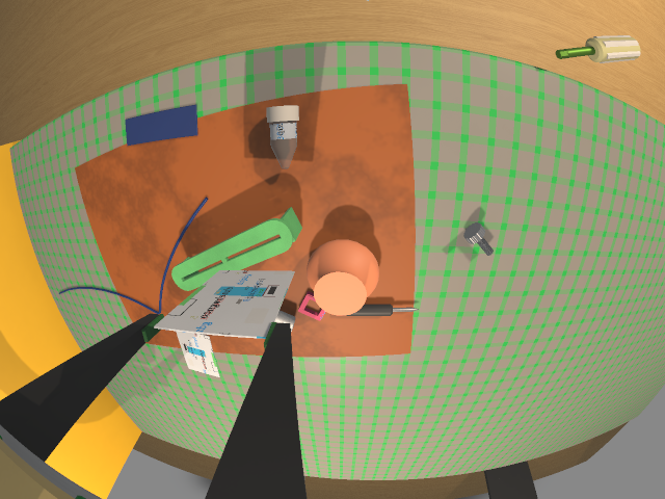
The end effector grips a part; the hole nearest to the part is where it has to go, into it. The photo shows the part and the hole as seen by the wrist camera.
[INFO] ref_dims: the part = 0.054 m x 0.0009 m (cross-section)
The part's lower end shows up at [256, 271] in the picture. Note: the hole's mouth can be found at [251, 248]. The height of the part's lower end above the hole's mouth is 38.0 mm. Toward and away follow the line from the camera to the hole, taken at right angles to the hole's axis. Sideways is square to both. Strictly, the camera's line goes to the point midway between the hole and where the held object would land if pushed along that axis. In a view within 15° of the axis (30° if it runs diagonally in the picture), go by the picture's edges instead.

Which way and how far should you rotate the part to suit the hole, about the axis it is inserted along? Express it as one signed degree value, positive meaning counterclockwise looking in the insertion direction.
+24°
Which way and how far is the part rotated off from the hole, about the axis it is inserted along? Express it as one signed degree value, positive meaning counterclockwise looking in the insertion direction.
-24°
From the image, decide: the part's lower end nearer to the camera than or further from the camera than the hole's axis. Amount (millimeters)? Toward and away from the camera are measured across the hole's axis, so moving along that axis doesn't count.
12.5 mm nearer
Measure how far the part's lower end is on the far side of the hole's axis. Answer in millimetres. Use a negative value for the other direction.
-12.5
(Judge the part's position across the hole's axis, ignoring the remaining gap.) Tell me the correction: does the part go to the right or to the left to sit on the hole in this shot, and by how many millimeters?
To the left, 13.1 millimeters
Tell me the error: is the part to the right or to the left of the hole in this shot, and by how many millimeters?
To the right, 13.1 millimeters
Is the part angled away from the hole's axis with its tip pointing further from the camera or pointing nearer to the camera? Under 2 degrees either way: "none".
Further
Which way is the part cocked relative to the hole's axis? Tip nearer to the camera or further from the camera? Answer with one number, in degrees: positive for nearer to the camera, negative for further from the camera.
-13
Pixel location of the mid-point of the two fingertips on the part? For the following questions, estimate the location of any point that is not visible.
[214, 324]
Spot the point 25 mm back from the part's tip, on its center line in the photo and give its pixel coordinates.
[245, 283]
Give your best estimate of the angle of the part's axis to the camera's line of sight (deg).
23
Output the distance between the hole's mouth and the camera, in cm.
23.5 cm
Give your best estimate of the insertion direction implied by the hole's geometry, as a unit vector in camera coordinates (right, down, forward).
[0.09, -0.43, 0.90]
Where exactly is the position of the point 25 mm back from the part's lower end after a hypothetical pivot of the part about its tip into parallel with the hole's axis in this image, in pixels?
[243, 291]
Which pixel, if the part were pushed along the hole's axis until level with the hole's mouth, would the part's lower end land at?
[271, 247]
